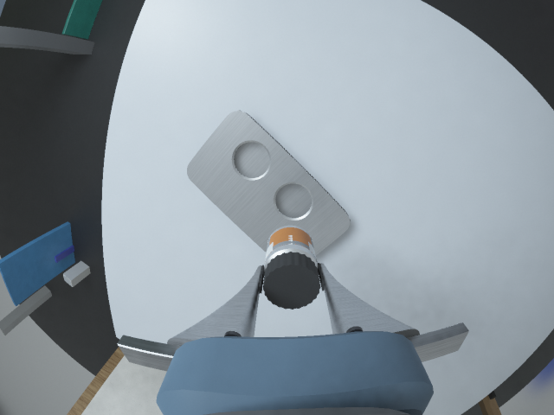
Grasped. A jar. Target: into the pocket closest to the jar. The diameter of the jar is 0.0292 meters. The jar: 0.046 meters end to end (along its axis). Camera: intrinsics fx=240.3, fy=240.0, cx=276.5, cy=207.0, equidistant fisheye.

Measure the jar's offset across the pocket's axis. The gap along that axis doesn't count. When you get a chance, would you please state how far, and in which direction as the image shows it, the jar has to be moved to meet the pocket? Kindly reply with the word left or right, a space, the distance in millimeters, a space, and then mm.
left 5.1 mm
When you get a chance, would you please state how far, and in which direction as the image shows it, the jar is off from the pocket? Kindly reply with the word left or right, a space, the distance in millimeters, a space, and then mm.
right 5.1 mm
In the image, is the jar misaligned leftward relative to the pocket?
No
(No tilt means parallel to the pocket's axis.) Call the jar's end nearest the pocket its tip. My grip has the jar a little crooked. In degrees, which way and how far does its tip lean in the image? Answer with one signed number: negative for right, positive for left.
6.6°
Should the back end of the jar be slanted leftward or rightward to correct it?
It should be slanted leftward.
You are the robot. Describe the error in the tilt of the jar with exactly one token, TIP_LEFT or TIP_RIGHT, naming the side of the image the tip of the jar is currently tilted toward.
TIP_LEFT
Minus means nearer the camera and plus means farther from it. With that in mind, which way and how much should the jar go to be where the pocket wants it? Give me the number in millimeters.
-11.9 mm
